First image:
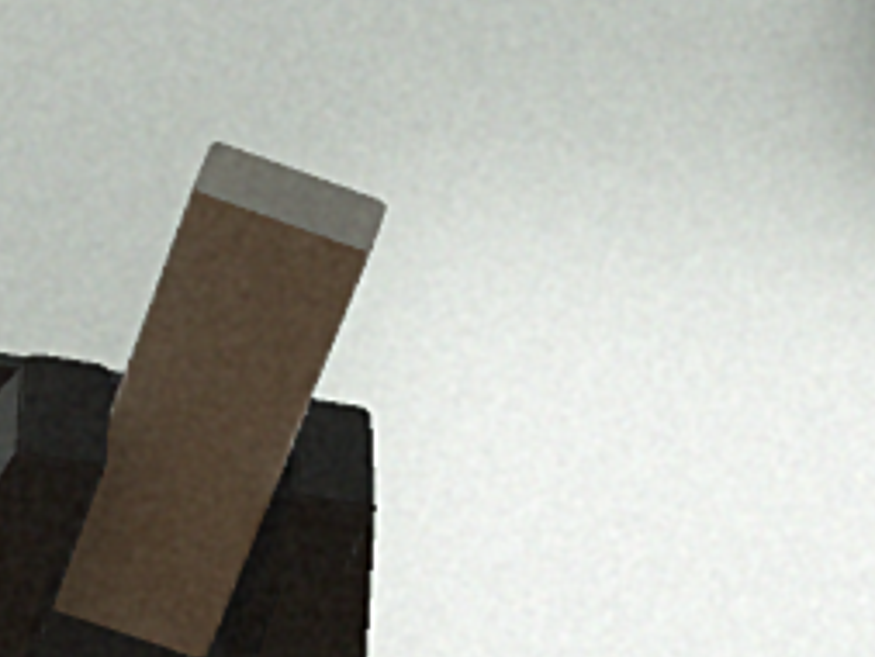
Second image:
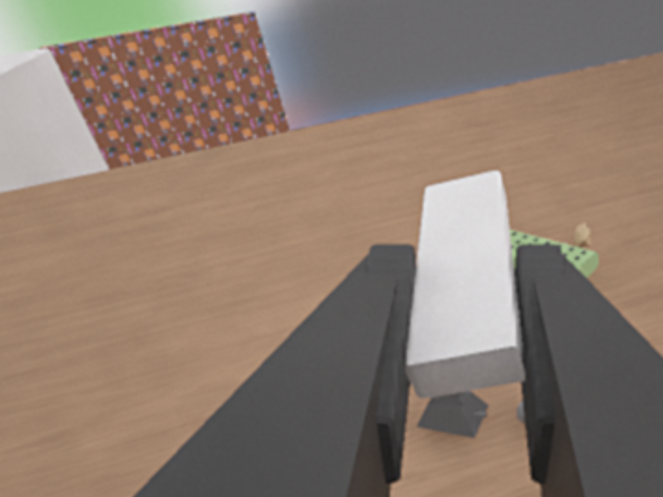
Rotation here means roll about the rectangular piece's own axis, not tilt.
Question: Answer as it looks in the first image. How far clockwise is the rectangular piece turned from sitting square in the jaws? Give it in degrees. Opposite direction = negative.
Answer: 15
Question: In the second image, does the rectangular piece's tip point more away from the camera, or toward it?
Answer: Away
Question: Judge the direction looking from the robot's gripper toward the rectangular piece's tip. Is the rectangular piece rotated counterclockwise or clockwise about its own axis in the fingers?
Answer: Counterclockwise
